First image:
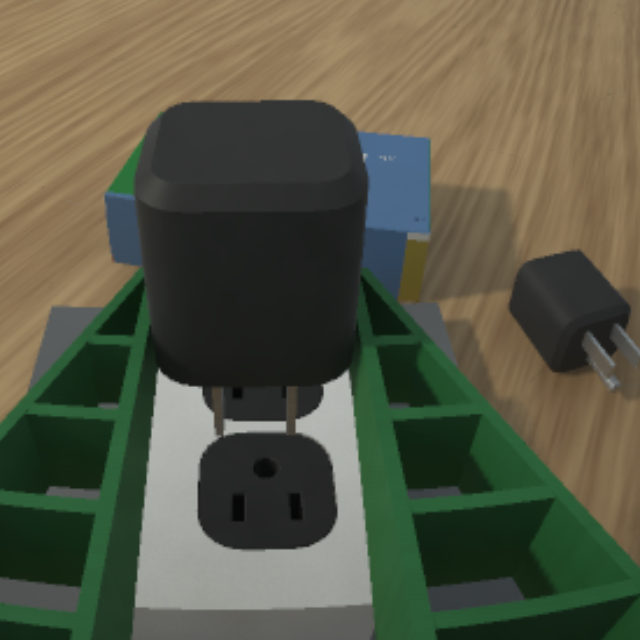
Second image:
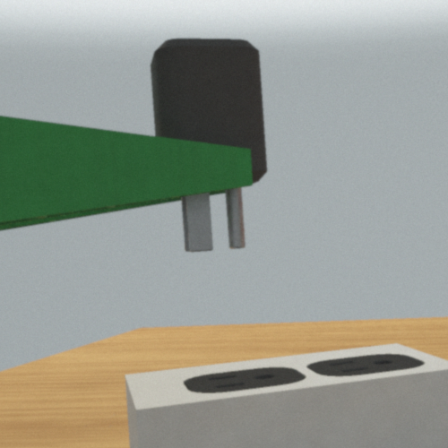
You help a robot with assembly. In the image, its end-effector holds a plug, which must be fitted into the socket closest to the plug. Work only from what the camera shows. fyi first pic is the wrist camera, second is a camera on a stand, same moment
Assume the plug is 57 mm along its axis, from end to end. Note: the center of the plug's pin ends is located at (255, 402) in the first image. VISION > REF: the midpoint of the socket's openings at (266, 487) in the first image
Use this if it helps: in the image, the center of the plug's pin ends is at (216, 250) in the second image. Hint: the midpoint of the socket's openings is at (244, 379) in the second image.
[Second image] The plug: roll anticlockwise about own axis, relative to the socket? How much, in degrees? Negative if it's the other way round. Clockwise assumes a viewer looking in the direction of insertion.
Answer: -1

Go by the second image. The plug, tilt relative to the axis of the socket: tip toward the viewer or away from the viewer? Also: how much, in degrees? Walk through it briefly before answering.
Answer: Tip at (216, 250)
50 mm back along its center line: (204, 75)
If it were straight, that would be at (205, 74)
The difference has a component of 0.4 px away from the viewer
At about 0.66 px/mm, that's 0.4 / 0.66 = 0.6 mm
Its top leans asin(0.6 / 50) = 1° that way, so its tip points toward the viewer
Answer: 1° toward
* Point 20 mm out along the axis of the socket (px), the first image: (267, 436)
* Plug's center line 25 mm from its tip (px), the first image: (253, 306)
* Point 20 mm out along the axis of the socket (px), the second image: (240, 309)
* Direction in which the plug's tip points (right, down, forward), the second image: [0.07, 1.00, 0.02]
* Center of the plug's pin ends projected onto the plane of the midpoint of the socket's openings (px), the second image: (225, 379)
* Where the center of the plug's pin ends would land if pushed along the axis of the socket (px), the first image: (255, 506)
